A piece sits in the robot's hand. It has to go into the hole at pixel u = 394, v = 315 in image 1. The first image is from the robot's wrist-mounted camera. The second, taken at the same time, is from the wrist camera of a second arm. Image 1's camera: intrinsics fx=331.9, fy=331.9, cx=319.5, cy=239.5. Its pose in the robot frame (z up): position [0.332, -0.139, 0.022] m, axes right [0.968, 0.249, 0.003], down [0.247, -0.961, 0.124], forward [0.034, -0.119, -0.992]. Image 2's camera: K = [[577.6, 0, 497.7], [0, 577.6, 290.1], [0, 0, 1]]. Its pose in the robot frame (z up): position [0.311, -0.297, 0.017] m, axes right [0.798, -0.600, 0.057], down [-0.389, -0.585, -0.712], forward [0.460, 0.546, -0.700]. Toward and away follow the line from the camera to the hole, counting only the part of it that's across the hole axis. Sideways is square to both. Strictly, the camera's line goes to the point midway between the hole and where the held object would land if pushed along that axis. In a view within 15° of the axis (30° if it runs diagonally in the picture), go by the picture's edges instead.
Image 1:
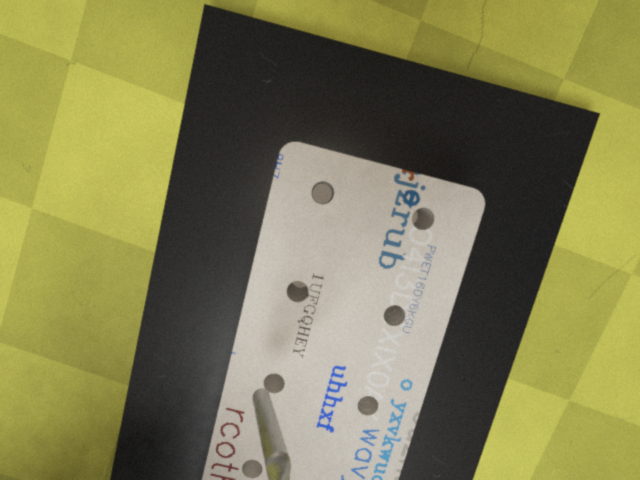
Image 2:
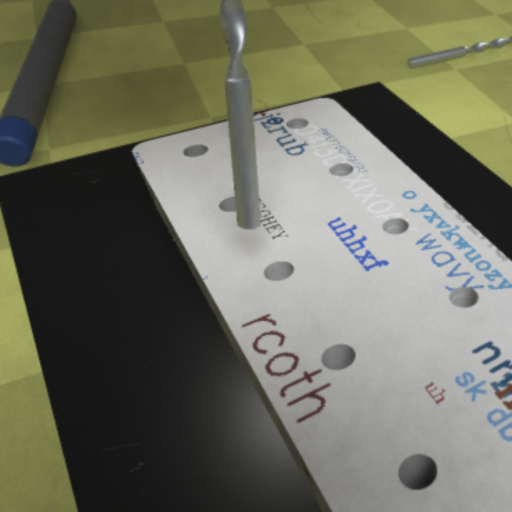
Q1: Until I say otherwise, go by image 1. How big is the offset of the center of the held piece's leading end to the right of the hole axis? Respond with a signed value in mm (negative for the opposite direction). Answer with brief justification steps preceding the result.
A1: Leading end at (260, 396), hole at (394, 315)
Gap along the axis ≈ 11.8 mm
Pushed straight in, it lands at (267, 372)
Its miss has a component of 131.0 px to the left
Scale that way ≈ 3.36 px/mm
Offset = 131.0 / 3.36 = 39.0 mm
Answer: -39.0

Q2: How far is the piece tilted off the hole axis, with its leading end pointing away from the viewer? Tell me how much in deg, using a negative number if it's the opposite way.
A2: +7

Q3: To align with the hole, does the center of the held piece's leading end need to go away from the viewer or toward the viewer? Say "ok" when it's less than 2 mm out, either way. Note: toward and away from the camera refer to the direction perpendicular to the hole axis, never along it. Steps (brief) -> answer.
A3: Image 1: leading end at (260, 396), hole at (394, 315)
Image 2: leading end at (249, 226), hole at (341, 169)
Let g be the gap along the axis, d the offset away from image 1's camera, and s the offset to the right in image 1
s ≈ -39.0 mm
In image 1 it looks -0.4 mm out along the axis: 0.4 g + 0.81 d + 0.44 s = -0.4
In image 2 it looks -9.6 mm out along the axis: 0.84 g - 0.41 d + 0.35 s = -9.6
Solving: g = 12.0 mm, d = 14.8 mm
Answer: Toward

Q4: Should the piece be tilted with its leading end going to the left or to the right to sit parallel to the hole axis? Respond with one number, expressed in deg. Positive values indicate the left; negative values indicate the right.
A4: -17

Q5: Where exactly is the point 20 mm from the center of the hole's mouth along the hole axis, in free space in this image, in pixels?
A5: (413, 345)

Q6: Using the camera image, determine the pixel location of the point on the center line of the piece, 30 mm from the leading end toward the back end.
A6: (279, 468)

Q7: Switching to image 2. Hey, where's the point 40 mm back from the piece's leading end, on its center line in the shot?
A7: (232, 14)

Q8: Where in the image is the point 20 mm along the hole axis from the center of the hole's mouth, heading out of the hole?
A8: (330, 100)

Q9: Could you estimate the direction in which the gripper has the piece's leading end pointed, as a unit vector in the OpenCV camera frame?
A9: [-0.12, 0.89, 0.45]

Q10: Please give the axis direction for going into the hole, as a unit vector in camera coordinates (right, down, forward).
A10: [-0.06, 0.71, 0.70]

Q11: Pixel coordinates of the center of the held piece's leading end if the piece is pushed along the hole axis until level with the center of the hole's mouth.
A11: (262, 268)

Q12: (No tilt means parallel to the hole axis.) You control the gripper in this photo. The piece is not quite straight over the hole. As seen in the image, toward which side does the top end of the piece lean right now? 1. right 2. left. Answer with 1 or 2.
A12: 1

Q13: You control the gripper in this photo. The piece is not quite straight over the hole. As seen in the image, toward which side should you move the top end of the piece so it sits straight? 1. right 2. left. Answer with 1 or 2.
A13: 2

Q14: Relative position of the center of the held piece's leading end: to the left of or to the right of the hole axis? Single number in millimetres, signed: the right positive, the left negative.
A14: -23.1

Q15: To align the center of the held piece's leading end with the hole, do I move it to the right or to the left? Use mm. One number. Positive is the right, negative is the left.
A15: +23.1
